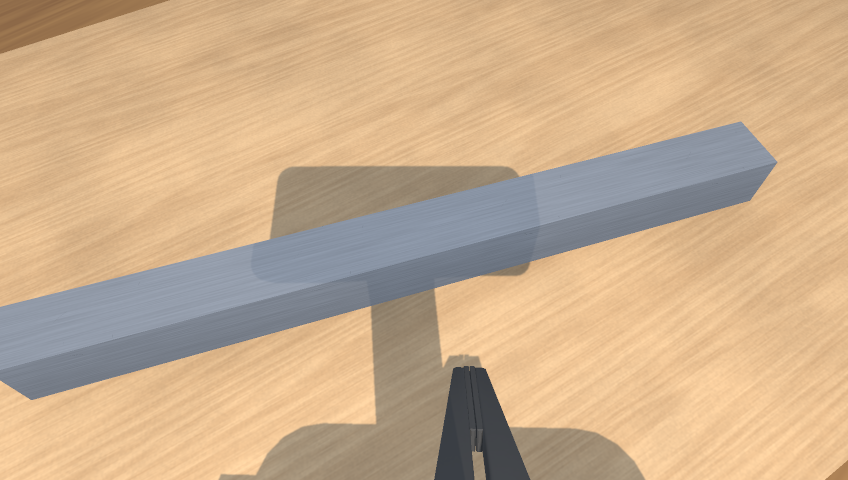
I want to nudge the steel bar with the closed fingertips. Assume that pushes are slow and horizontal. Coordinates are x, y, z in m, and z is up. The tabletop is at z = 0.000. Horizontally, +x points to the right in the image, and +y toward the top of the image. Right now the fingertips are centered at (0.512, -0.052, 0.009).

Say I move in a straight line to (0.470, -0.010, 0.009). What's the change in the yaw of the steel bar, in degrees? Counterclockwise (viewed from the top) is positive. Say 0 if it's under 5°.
-14

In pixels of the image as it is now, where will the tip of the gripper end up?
(306, 227)

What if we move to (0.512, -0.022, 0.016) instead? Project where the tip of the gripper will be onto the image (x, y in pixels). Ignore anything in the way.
(465, 249)

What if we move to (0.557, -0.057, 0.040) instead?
(722, 334)
